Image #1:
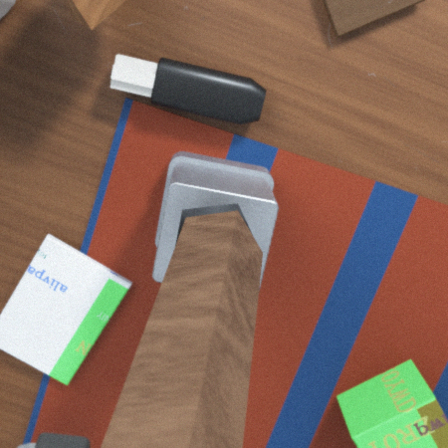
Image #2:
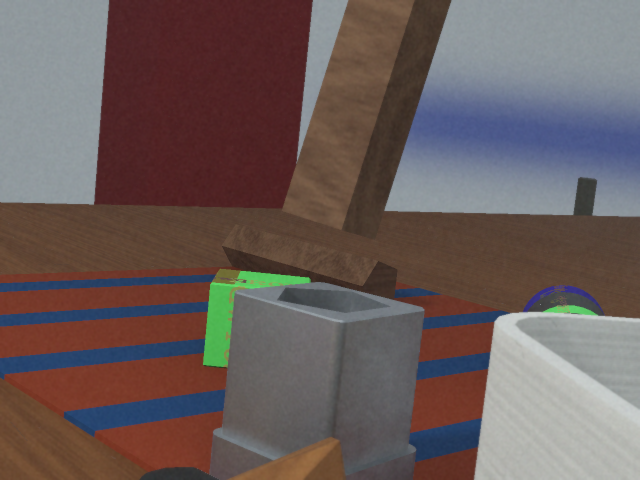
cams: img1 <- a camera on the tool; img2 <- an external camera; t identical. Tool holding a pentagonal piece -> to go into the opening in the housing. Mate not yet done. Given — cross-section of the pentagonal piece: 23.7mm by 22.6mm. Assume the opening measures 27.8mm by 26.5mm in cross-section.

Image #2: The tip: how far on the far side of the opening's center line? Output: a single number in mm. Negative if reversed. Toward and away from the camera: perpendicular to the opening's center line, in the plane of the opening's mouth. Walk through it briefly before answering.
Image #2: tip at (323, 223), opening at (330, 299)
Image #1: tip at (219, 245), opening at (214, 242)
Let g be the gap along the axis, d the offset away from image #2's camera, and s the offset to the right in image #2
s ≈ -3.4 mm
In image #2 it looks 17.3 mm out along the axis: 0.98 g + 0.19 d = 17.3
In image #1 it looks 0.9 mm out along the axis: 0.31 g + 0.85 d + 0.43 s = 0.9
Solving: g = 18.4 mm, d = -3.9 mm
Final answer: -3.9

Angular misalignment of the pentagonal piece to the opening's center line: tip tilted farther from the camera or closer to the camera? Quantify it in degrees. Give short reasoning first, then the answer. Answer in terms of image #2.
If it were straight, the pentagonal piece would be seen about 84° from end-on
It's seen about 89° from end-on
Its back end leans 89 - 84 = 5° farther from the camera, so its tip points closer to the camera
Final answer: 5° closer

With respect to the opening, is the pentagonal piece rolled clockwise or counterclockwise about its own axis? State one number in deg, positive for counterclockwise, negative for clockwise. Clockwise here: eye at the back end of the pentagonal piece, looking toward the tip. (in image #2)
4
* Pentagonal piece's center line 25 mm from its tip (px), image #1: (207, 294)
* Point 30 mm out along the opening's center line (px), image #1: (215, 277)
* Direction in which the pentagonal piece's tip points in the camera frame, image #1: [0.14, -0.43, 0.89]
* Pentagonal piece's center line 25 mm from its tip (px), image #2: (356, 121)
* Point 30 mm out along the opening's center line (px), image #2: (343, 174)
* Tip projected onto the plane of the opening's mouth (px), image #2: (315, 301)
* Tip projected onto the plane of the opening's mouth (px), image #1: (218, 227)

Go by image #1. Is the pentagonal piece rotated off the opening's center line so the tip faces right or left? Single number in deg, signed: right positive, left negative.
8

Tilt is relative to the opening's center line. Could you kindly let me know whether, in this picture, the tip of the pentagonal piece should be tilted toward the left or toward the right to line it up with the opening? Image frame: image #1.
The tip should be tilted toward the left.

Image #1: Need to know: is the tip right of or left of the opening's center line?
Right

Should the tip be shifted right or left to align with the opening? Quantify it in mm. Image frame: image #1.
1.3 mm left
